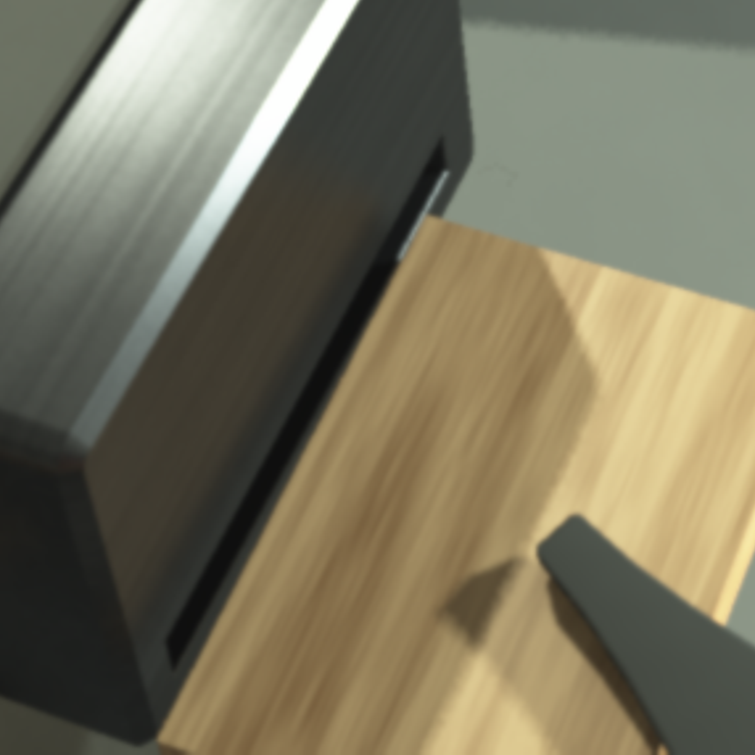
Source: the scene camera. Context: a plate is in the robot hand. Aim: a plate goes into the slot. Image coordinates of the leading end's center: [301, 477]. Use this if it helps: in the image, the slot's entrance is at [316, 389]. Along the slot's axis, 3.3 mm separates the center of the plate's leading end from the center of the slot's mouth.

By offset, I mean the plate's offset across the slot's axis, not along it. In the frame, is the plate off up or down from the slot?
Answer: down
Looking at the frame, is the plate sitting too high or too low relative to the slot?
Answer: Too low
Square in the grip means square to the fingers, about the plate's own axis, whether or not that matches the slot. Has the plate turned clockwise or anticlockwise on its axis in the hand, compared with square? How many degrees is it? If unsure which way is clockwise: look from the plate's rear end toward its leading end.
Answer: 14.0 degrees clockwise
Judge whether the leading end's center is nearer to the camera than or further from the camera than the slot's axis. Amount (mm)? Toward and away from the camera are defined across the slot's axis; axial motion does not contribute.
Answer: 5 mm nearer
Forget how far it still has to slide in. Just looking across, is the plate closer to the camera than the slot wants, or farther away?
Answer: closer
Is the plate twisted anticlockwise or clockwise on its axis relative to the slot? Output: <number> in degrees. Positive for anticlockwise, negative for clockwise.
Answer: -0.5
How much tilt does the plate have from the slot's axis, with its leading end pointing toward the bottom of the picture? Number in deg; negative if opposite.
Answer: 1.1
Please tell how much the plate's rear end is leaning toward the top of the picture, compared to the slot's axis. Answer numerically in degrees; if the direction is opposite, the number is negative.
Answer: 1.1
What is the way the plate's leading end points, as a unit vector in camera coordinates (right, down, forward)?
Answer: [-0.94, -0.24, 0.24]
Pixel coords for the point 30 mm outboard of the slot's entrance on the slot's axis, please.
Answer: [581, 478]
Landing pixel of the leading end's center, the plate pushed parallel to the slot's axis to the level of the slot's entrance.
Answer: [272, 467]
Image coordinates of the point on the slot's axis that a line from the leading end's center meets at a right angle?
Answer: [344, 399]
